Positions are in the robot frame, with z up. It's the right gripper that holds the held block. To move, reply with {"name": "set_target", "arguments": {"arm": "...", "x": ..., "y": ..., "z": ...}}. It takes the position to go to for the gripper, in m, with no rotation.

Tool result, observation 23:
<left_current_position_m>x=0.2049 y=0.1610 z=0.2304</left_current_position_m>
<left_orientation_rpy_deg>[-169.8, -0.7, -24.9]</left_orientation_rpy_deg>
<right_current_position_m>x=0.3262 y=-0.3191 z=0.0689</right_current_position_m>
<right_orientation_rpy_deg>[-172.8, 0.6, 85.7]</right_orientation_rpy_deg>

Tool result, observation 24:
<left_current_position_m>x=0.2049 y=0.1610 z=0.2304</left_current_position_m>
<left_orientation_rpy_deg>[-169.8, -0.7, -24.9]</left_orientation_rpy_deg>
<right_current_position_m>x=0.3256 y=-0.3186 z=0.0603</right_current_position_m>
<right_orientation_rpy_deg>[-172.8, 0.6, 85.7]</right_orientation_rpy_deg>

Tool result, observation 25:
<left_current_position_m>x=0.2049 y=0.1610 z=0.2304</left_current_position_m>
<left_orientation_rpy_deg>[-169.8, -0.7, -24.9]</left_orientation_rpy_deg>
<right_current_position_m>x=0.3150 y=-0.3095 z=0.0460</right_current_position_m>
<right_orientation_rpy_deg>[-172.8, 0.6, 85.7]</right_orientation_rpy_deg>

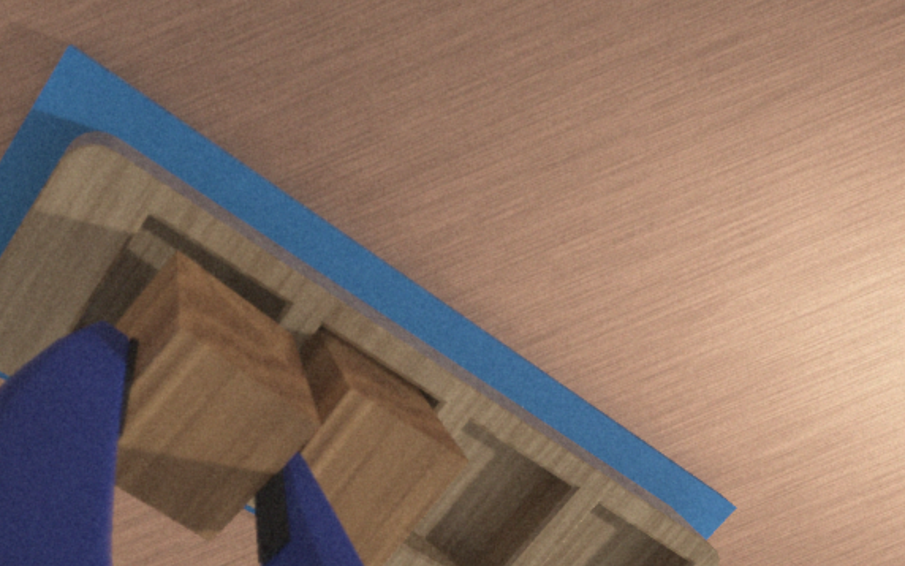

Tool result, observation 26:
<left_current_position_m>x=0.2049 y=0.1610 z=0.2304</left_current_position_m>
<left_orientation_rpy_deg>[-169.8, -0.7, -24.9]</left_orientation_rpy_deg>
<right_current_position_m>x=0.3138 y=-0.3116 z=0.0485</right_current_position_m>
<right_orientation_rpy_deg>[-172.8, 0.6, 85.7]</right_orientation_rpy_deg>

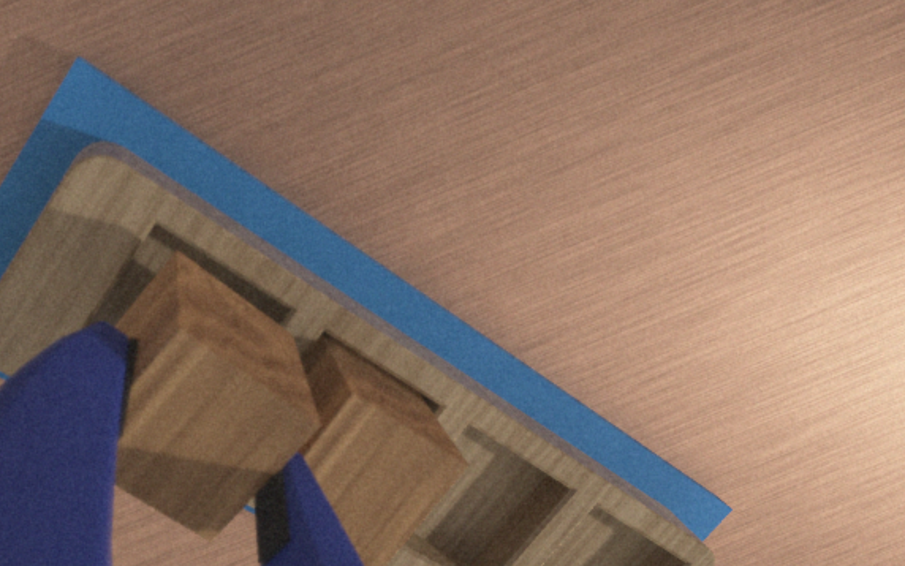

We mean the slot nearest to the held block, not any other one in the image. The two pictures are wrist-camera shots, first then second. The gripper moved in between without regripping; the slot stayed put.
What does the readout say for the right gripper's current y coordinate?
-0.3116
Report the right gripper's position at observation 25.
x=0.3150 y=-0.3095 z=0.0460
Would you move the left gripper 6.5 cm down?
{"name": "set_target", "arguments": {"arm": "left", "x": 0.2049, "y": 0.1610, "z": 0.1654}}
